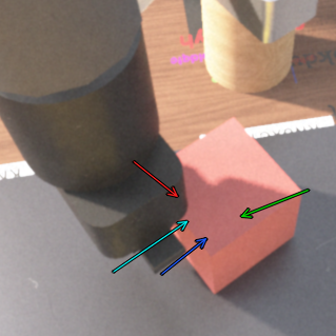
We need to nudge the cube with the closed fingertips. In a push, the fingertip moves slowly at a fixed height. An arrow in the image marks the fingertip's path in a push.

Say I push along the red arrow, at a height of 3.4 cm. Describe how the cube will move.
It slides, and turns counterclockwise by about 20° (seen from above).
